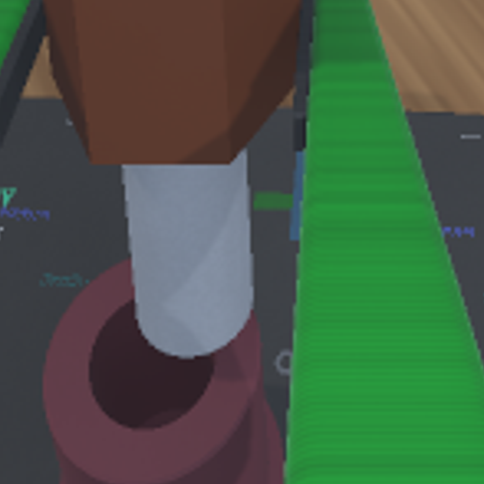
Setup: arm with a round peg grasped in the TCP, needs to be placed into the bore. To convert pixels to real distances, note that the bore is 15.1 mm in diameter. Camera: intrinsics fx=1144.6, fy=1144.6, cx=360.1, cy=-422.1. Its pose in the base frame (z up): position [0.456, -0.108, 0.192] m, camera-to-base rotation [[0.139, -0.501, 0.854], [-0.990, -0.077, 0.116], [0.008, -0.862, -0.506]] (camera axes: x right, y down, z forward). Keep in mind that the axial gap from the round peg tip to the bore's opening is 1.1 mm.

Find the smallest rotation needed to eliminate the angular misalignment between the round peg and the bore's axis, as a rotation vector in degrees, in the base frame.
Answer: [2, -10, 0]
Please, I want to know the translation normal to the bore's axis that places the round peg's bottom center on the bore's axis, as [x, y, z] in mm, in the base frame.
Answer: [-5.2, 4.0, 0.0]
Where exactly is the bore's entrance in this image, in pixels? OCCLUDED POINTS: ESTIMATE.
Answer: [153, 357]
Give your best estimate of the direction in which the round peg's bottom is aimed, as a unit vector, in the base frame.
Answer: [-0.18, -0.04, -0.98]
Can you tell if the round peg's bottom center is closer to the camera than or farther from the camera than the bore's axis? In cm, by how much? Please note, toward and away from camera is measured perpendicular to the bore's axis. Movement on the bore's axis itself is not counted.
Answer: farther, 0.31 cm
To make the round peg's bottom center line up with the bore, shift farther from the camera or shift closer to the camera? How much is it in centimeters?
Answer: closer, 0.31 cm
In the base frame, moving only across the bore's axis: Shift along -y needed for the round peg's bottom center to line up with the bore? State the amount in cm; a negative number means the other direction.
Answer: -0.40
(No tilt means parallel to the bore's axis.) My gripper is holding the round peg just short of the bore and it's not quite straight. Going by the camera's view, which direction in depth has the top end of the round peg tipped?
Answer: Away from the camera
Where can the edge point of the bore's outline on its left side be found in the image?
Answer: [89, 376]
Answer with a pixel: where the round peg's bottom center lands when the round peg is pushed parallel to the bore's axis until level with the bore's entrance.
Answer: [196, 316]
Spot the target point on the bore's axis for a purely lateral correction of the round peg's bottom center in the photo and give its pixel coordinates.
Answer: [152, 353]
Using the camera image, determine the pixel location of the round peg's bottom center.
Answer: [196, 312]
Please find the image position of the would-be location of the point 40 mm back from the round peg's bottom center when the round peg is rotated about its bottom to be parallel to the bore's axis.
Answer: [171, 107]
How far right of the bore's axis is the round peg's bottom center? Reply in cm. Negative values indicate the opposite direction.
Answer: 0.58
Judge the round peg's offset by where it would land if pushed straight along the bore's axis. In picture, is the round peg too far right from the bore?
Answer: Yes
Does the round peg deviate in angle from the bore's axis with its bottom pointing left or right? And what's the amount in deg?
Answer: left, 2.3°
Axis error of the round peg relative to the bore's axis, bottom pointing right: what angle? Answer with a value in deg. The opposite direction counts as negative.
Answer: -2.3
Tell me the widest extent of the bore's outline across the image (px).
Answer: 144 px
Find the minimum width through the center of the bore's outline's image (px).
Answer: 121 px
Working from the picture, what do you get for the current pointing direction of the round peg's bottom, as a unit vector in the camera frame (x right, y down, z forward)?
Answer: [0.00, 0.94, 0.34]
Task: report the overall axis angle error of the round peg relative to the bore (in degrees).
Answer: 10.5°
